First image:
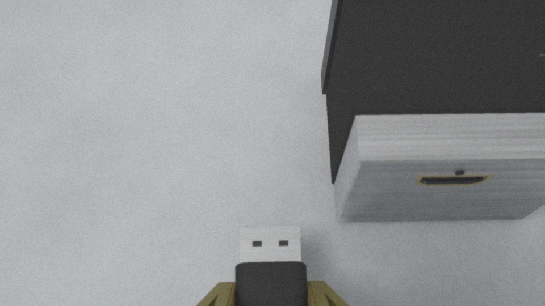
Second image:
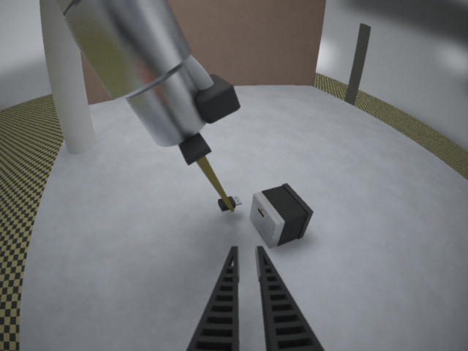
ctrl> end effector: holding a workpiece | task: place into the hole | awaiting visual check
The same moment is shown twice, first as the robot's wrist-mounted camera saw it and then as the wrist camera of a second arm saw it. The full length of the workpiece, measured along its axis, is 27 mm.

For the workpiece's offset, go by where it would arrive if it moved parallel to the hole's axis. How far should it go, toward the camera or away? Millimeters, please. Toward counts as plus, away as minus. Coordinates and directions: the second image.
+37 mm
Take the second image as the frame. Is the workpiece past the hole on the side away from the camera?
Yes
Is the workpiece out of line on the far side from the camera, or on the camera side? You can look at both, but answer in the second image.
On the far side from the camera, 37 mm.
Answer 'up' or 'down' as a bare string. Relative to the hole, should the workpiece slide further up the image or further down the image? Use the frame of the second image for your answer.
down
